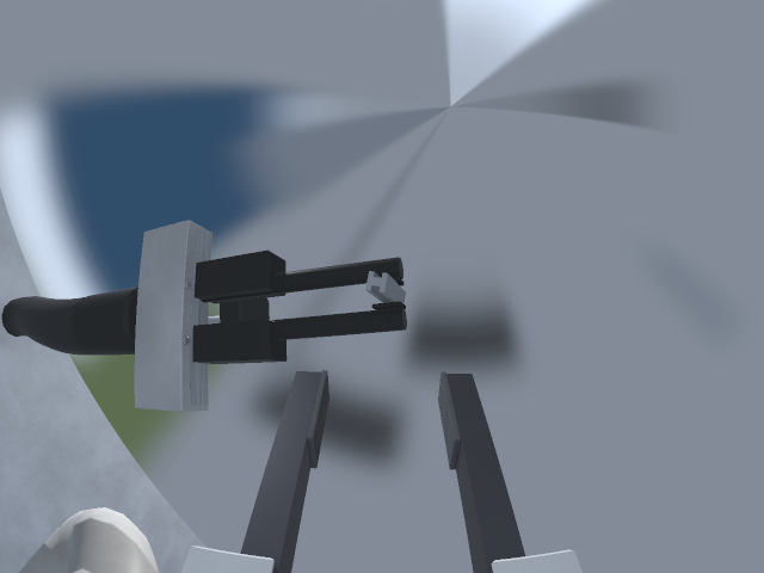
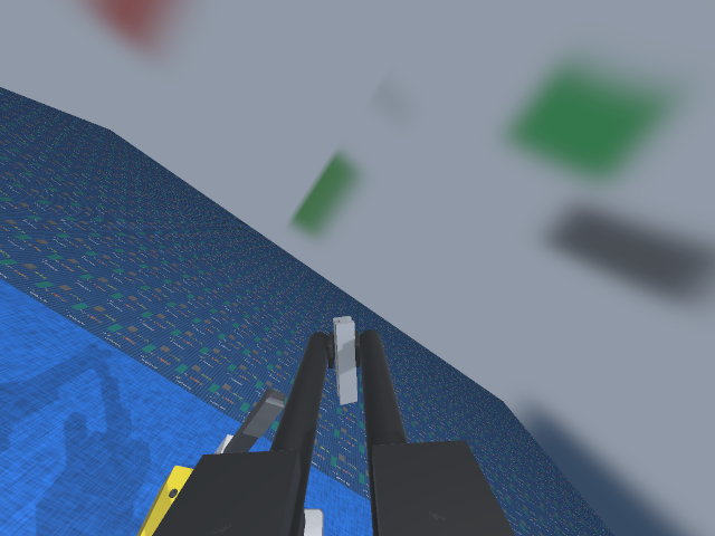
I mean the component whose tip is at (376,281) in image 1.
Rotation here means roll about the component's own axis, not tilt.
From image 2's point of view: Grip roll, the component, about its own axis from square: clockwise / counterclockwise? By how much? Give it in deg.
Counterclockwise, 14 deg
